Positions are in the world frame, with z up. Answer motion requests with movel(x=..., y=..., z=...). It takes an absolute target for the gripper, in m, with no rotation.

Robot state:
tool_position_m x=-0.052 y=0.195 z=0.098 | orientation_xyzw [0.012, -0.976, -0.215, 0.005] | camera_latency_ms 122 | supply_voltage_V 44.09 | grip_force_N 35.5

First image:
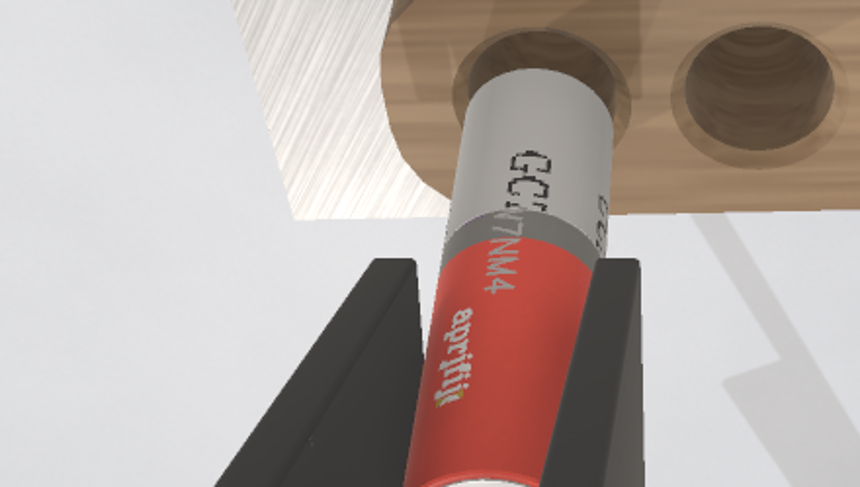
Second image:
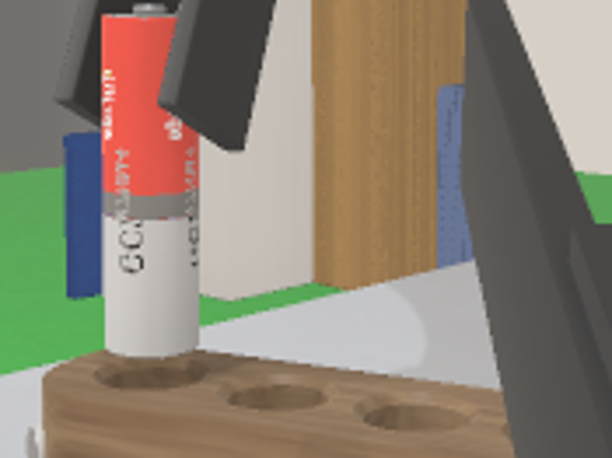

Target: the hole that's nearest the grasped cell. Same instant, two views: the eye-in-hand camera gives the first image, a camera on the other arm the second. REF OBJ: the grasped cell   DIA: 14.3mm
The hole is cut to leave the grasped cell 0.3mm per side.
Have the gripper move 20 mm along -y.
movel(x=-0.052, y=0.175, z=0.098)
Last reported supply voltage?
44.09 V
